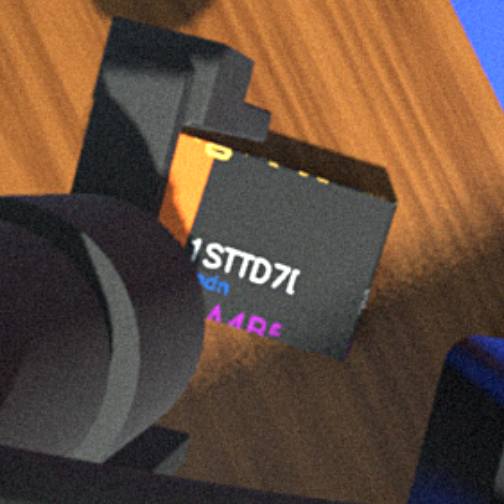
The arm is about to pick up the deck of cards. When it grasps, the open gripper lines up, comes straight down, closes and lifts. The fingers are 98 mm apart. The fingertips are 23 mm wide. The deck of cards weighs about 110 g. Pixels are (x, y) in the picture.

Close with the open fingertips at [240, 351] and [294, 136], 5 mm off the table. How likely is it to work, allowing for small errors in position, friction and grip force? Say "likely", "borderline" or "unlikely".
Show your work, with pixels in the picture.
Way in: clear.
The fingers overlap it by 15 mm from their tips.
Width at the pads: 71 mm
Once gripped, the pads press on it head-on.
Weight: about 110 g
Center of mass: [263, 244], 0 mm horizontally from the middle of where it's gripped
The pads can hold that.
Answer: likely
